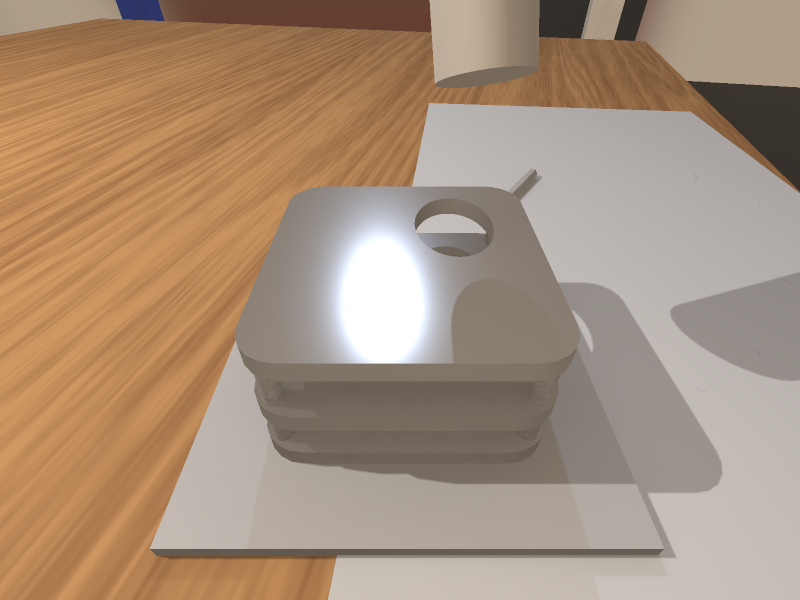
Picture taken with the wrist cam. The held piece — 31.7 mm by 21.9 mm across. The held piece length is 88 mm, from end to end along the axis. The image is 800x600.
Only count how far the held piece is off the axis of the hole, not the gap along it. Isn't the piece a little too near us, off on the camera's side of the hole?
Yes

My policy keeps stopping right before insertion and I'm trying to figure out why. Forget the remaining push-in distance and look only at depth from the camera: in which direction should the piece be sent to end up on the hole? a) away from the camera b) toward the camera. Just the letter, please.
a
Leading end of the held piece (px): (484, 78)
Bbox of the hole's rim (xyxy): [414, 198, 493, 256]
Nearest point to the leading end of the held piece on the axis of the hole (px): (467, 75)

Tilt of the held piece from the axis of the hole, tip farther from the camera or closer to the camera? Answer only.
Closer

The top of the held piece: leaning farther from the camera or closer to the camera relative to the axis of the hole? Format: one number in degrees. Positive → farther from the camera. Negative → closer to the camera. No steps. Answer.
18.4
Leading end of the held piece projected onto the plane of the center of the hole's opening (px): (466, 229)

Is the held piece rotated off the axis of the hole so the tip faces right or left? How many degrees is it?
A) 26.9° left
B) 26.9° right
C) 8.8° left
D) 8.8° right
D
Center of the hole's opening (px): (453, 224)
